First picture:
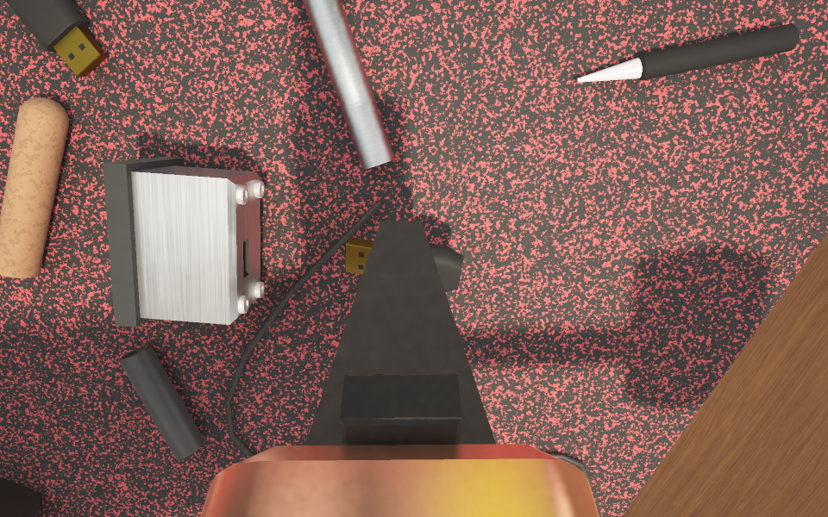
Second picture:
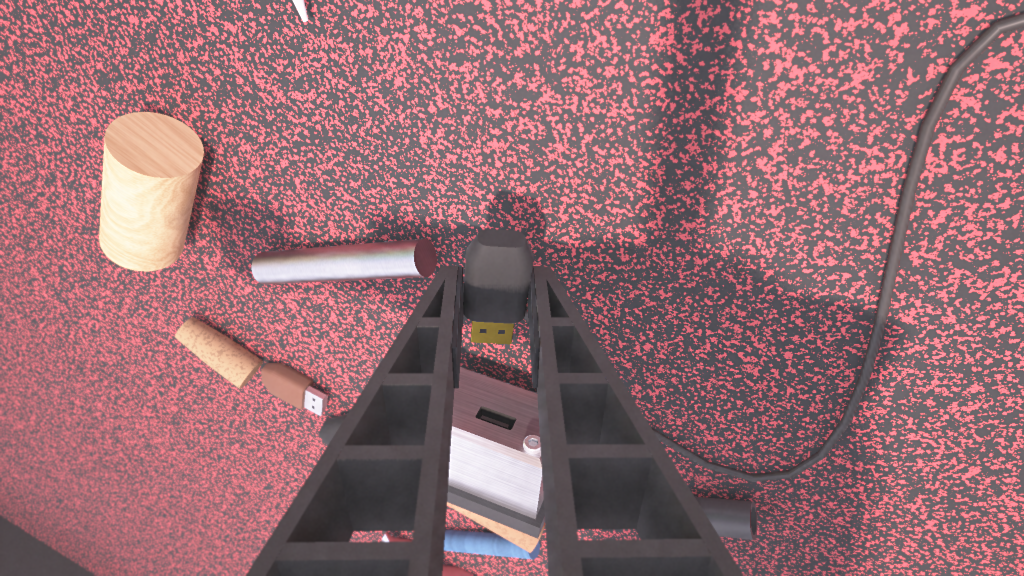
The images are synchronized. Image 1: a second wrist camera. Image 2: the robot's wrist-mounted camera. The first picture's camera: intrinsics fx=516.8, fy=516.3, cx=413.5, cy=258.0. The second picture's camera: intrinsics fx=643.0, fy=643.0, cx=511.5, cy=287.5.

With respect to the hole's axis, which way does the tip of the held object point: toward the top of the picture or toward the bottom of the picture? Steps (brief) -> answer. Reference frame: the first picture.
Tip at (346, 254)
30 mm back along its center line: (432, 268)
If it were straight, that would be at (433, 261)
The difference has a component of 7.3 px toward the bottom of the picture
At about 2.93 px/mm, that's 7.3 / 2.93 = 2.5 mm
Its back end leans asin(2.5 / 30) = 5° that way, so its tip points toward the top of the picture
So: up

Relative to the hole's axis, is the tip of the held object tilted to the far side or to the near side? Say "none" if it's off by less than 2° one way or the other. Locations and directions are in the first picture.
far side

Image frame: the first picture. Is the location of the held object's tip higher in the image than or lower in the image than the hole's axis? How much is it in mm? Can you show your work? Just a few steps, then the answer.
Tip at (346, 254), hole at (246, 258)
Gap along the axis ≈ 34.1 mm
Pushed straight in, it lands at (247, 247)
Its miss has a component of 11.3 px toward the top of the picture
Scale that way ≈ 2.91 px/mm
Offset = 11.3 / 2.91 = 3.9 mm
So: higher, 3.9 mm

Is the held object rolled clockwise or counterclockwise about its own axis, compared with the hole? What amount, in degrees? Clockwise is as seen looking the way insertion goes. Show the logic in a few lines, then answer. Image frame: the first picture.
Across its tip, its midline runs from (346, 268) to (346, 240)
Matched to the hole, that would run from (344, 271) to (348, 237)
So it's rolled about 23° counterclockwise
So: counterclockwise, 23°

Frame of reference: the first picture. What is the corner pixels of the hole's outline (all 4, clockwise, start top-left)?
(243, 241), (248, 238), (248, 274), (243, 278)

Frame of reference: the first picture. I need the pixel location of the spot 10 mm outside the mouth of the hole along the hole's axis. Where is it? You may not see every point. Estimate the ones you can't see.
(275, 260)

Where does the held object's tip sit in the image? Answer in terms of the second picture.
(491, 338)

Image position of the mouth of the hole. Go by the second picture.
(495, 418)

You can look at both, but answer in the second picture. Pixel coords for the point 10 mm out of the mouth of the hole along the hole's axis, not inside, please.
(497, 398)

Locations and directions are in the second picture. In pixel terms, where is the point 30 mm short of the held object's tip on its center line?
(498, 265)

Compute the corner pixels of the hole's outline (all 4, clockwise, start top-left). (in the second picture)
(481, 405), (517, 418), (511, 430), (474, 417)

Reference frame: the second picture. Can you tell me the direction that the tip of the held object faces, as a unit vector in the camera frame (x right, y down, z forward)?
[-0.09, 0.69, 0.72]

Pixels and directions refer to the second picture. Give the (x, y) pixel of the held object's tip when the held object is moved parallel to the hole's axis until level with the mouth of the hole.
(488, 410)
